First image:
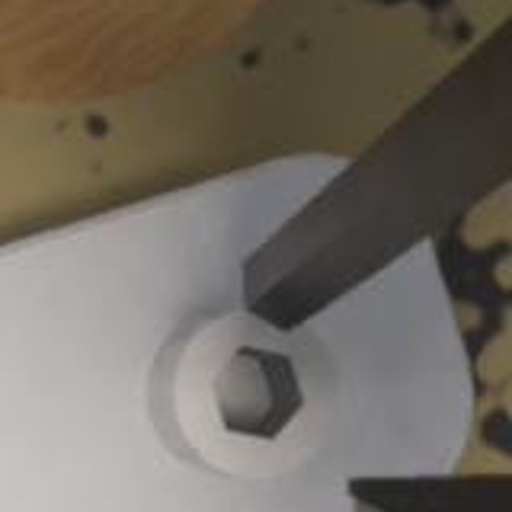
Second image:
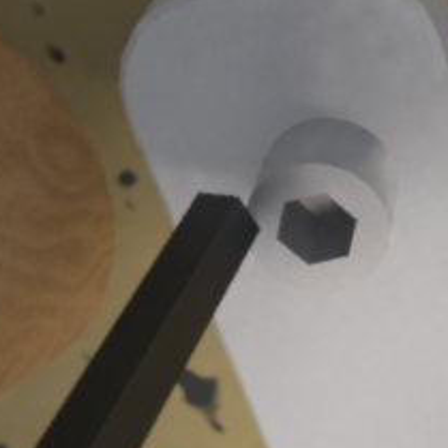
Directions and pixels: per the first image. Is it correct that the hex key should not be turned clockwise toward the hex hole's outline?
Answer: Yes
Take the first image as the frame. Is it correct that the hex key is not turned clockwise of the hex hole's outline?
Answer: No
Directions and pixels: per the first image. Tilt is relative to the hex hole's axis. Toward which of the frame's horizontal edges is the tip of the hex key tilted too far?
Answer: Toward the bottom edge
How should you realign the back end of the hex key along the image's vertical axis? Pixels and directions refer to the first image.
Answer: Tilt it down
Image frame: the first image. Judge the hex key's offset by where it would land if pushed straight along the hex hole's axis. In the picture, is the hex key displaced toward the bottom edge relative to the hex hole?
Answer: No
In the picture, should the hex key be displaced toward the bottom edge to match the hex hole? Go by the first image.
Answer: Yes
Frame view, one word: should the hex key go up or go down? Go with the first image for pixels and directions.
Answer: down
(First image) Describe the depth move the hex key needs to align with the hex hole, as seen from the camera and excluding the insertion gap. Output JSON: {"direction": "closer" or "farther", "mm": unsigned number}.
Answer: {"direction": "closer", "mm": 2.8}
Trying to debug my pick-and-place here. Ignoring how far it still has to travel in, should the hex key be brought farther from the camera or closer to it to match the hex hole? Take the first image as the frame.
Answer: Closer
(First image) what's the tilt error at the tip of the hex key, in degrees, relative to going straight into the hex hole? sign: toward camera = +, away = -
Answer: -2°
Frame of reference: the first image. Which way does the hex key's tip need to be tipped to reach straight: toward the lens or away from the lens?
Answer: Toward the lens, by 2°.
